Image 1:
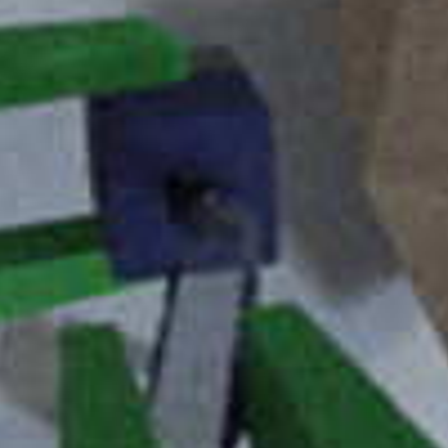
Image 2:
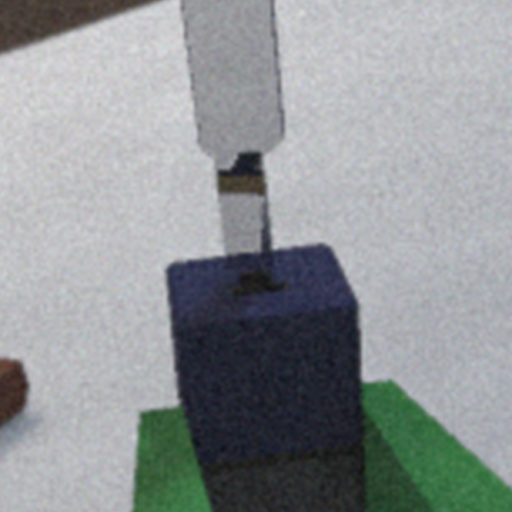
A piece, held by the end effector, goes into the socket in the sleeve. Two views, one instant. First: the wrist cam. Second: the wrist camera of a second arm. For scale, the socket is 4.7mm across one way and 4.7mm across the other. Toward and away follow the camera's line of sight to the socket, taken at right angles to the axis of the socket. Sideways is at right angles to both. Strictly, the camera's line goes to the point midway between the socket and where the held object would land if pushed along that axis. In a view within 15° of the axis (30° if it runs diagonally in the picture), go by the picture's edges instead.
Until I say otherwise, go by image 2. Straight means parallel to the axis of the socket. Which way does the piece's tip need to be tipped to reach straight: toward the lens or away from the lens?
Toward the lens, by 11°.
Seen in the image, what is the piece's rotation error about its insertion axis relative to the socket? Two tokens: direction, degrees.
clockwise 23
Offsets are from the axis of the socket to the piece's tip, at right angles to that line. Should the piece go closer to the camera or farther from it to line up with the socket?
Closer
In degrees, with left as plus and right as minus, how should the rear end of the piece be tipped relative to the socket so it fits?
-2°
